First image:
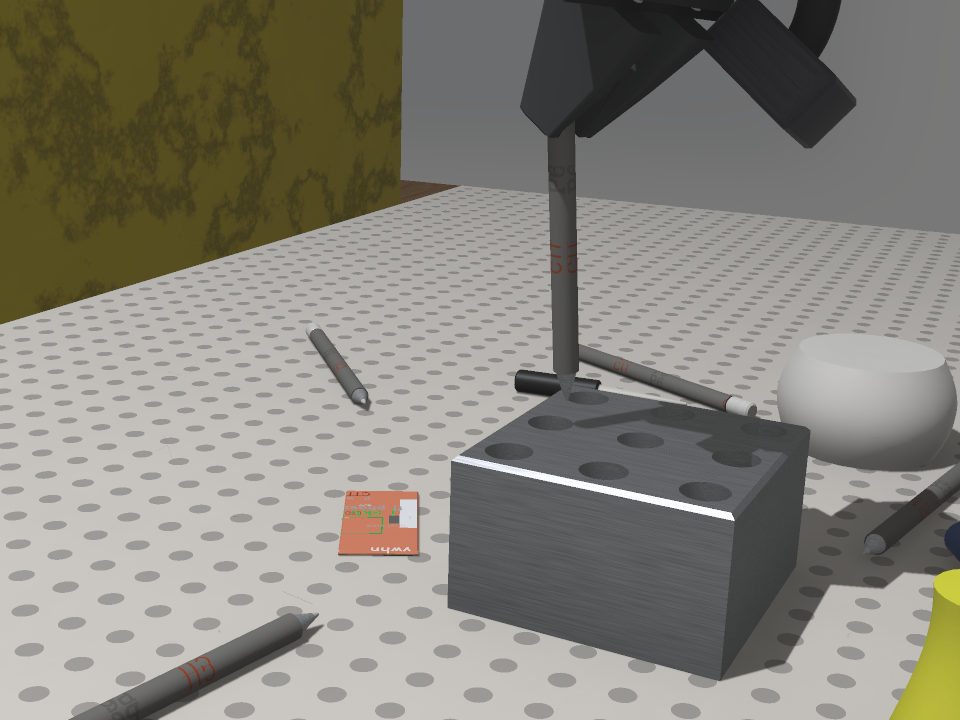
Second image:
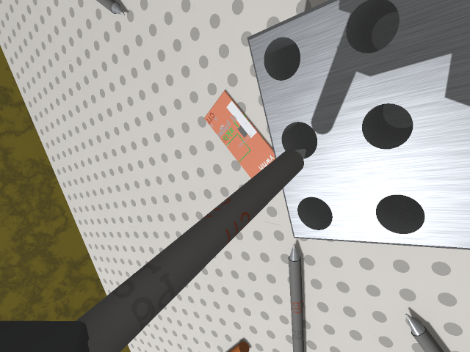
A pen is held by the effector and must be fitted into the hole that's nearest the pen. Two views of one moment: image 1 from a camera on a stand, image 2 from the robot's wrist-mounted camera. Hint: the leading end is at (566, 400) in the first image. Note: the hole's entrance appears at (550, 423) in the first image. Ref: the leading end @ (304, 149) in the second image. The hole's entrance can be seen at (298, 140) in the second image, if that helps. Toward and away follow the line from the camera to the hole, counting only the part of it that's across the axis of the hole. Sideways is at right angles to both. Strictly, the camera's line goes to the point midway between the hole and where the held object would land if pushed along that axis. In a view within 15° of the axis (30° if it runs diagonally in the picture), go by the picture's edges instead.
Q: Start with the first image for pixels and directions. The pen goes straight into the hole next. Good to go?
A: No. Tilt the pen's rear end 3.9° to the right and 5.2° further from the camera, pivoting on its leading end. Shift the pen 5.5 mm to the left and 4.9 mm further from the camera. Then guide it straight in.
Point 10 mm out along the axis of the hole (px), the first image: (551, 397)
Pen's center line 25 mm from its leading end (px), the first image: (565, 336)
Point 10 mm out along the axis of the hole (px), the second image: (289, 146)
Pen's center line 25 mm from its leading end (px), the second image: (276, 175)
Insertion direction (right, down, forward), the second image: [0.58, -0.32, 0.75]
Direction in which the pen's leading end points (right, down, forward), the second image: [0.57, -0.42, 0.71]
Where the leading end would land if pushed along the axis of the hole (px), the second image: (314, 143)
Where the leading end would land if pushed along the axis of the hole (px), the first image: (565, 428)
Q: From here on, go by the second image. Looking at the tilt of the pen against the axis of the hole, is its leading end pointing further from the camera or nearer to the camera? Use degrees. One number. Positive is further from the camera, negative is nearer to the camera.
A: -3.7
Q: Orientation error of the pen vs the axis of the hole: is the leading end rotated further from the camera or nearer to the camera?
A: Nearer
